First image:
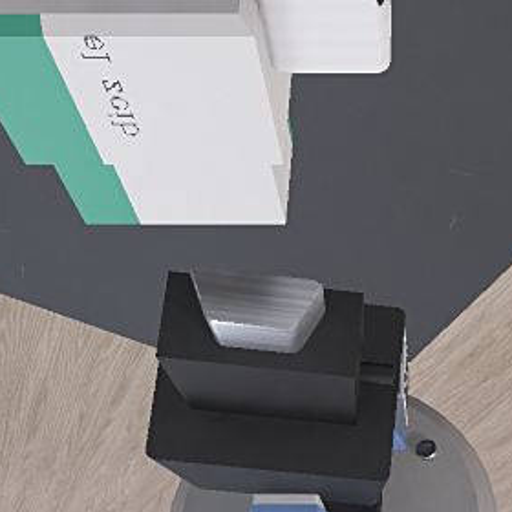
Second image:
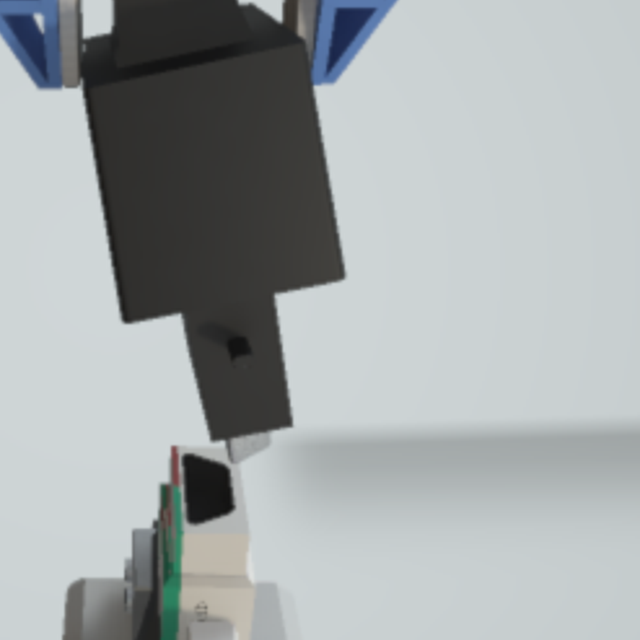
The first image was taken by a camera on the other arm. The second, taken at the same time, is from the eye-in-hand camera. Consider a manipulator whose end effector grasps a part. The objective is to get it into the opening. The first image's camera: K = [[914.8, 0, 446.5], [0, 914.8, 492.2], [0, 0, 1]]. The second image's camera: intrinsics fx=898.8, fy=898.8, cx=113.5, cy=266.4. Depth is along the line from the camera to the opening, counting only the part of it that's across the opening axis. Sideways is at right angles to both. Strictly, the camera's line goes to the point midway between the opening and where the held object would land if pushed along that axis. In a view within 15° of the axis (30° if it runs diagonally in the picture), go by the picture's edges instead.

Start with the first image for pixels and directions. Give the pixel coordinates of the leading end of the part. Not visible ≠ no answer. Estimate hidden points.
(253, 299)
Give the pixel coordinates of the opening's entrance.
(191, 179)
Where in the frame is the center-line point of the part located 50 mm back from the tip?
(290, 417)
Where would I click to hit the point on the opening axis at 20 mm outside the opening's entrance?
(234, 296)
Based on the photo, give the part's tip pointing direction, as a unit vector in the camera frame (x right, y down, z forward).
[0.08, -0.19, -0.98]
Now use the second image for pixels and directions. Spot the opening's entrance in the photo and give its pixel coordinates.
(208, 487)
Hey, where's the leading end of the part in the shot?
(244, 431)
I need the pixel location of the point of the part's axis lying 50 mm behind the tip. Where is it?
(188, 101)
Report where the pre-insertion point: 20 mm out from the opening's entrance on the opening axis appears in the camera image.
(216, 385)
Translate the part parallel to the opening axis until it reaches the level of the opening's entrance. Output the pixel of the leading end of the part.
(236, 504)
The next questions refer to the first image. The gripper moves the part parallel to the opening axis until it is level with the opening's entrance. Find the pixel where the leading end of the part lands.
(224, 212)
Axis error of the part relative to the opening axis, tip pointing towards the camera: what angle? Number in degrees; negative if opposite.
13
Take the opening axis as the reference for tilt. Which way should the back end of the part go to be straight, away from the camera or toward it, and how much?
Toward the camera, 13 degrees.
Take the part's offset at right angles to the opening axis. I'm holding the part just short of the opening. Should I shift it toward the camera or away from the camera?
I should shift it away from the camera.
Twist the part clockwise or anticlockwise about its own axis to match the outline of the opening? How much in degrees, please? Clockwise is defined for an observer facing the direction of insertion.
Clockwise, 4°
